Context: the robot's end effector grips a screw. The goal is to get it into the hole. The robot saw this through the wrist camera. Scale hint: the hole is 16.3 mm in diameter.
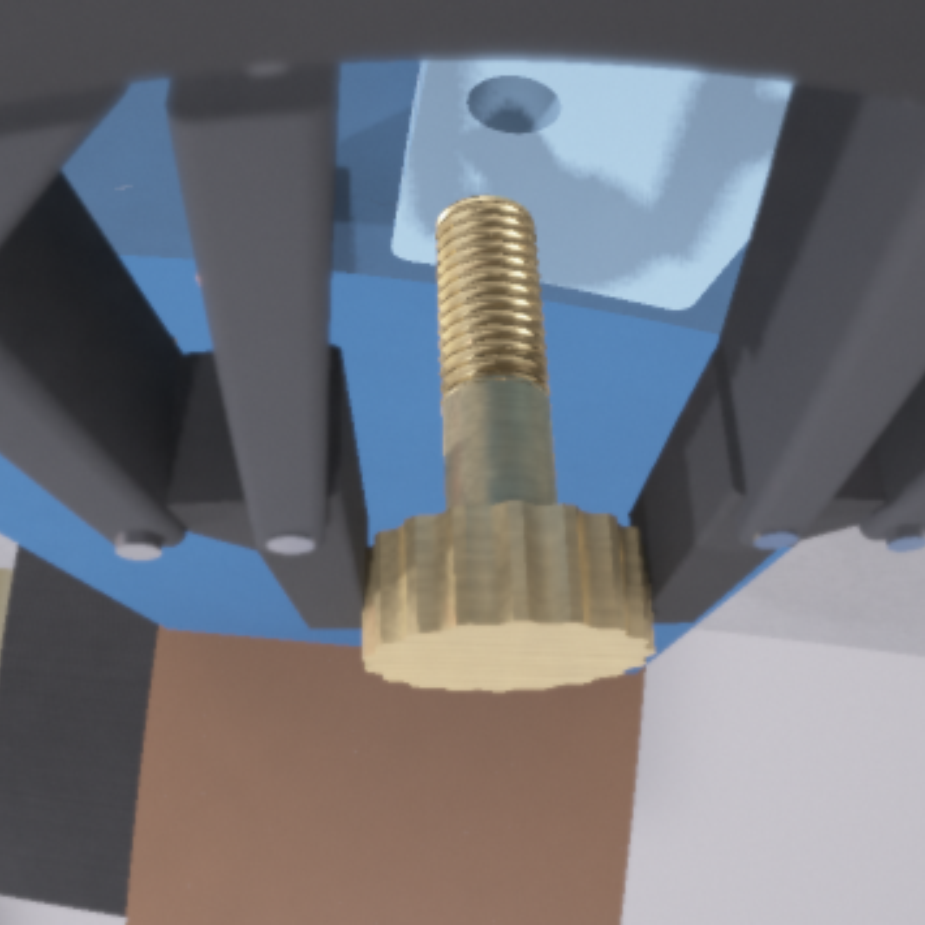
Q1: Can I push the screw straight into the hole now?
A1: Not yet. Swing the screw's tail end 7.3 degrees left and 5.8 degrees away from the camera, pivoting on its tip. Shift the screw 2.9 mm right and 2.0 mm away from the camera. Then slide it straight in.
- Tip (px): (484,223)
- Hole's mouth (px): (513,105)
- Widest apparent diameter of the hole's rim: 94 px
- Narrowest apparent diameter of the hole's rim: 58 px
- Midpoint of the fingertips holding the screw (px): (502,567)
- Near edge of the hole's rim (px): (517,75)
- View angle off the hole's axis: 49.3 degrees
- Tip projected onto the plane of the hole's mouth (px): (497,96)
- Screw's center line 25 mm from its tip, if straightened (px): (470,360)
